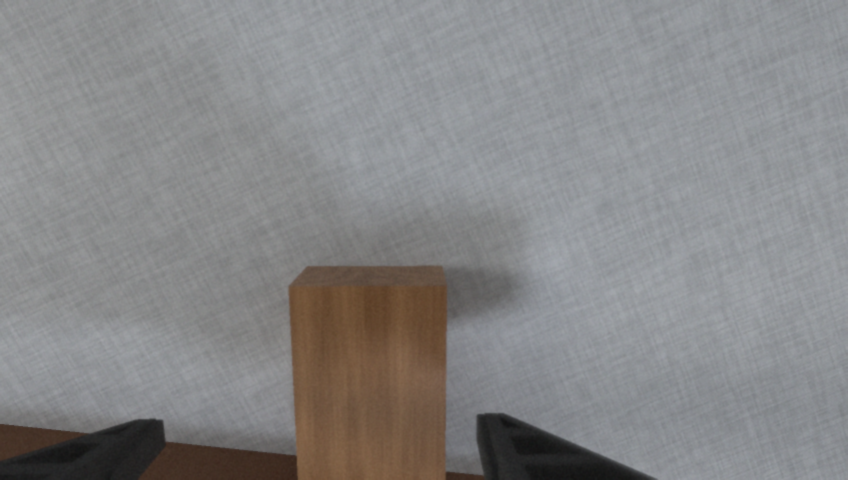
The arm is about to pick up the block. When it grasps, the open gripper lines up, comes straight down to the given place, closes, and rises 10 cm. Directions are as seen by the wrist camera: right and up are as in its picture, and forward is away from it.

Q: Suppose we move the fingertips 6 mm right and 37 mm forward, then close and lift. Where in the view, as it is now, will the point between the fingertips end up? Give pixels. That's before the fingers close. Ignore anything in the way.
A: (366, 383)

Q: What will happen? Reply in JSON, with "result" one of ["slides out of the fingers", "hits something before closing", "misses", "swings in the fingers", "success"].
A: {"result": "success"}

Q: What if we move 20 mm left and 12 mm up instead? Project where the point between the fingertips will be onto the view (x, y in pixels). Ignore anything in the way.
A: (235, 375)

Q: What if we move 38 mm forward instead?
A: (346, 382)

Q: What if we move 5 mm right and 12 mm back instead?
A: (333, 451)
